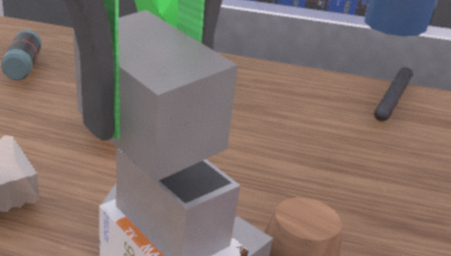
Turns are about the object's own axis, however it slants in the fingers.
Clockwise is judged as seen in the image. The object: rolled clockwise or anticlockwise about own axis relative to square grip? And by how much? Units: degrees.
0°
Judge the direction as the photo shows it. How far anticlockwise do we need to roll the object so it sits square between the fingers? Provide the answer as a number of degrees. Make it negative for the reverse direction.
0
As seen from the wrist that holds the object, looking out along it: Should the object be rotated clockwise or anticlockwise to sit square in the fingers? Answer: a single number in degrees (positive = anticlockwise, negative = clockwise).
0
